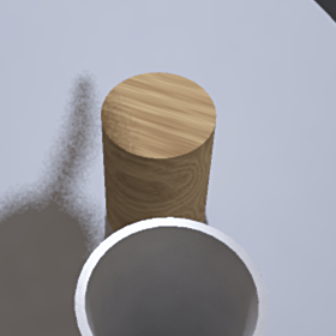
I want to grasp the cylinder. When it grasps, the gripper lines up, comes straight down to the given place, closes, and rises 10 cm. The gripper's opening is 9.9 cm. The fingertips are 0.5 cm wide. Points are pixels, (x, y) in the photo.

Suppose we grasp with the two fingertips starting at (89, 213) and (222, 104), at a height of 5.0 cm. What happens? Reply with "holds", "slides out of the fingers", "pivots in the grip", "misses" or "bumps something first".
holds
